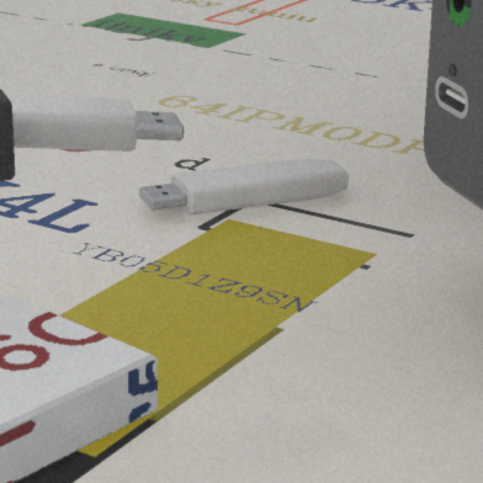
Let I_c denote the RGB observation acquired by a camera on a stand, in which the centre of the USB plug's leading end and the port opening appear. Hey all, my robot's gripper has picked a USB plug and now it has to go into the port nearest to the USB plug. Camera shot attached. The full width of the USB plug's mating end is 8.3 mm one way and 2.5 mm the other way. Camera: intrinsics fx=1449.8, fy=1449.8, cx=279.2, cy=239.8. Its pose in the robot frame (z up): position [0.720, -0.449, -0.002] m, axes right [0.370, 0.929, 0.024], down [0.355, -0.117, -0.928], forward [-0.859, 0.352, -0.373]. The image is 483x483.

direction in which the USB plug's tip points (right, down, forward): [0.97, 0.02, 0.26]
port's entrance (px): (451, 97)
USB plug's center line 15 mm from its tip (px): (76, 122)
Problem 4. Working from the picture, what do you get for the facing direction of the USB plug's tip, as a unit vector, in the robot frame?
[0.14, 0.99, -0.09]
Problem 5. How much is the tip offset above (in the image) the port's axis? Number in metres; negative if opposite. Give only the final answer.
-0.0006
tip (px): (179, 126)
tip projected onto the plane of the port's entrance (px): (441, 101)
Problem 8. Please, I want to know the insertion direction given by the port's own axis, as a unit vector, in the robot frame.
[0.00, 1.00, 0.00]
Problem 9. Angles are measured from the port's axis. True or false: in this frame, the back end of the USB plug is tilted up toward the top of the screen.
True
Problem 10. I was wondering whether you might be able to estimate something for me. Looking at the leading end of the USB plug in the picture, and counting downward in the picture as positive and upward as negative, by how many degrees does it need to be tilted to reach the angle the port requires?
-7°
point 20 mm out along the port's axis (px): (333, 108)
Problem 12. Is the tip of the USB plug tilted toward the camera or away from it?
toward
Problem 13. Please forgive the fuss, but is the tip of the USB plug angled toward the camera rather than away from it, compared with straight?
Yes
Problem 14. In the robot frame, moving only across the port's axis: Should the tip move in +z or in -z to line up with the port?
+z
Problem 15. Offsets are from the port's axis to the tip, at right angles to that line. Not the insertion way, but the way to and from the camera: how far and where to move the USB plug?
3.6 mm closer to the camera
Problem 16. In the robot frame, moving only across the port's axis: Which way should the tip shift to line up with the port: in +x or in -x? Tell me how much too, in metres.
0.0033 m +x
